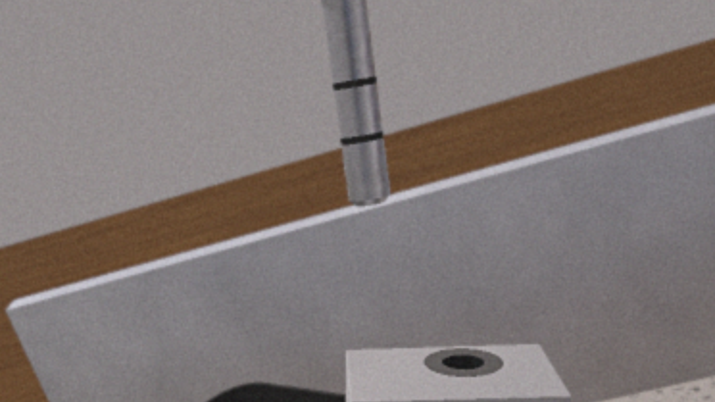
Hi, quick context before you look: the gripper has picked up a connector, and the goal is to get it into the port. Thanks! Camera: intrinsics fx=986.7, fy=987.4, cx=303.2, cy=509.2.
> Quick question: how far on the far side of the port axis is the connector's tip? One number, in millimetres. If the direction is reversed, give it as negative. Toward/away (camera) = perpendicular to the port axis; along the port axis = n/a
-2

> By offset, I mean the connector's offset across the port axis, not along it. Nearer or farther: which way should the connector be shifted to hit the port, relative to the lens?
Farther

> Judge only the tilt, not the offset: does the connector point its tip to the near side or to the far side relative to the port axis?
Near side

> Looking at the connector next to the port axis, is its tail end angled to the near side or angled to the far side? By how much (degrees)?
4.8° to the far side
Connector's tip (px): (370, 203)
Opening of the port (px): (463, 362)
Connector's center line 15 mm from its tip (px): (356, 98)
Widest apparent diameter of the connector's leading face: 29 px
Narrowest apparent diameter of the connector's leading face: 4 px
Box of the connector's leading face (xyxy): [356, 200, 384, 206]
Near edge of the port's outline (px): (464, 370)
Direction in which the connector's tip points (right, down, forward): [0.16, 0.90, 0.40]
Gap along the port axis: 26 mm
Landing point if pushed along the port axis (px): (370, 365)
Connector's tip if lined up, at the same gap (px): (471, 199)
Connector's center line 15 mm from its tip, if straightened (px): (370, 97)
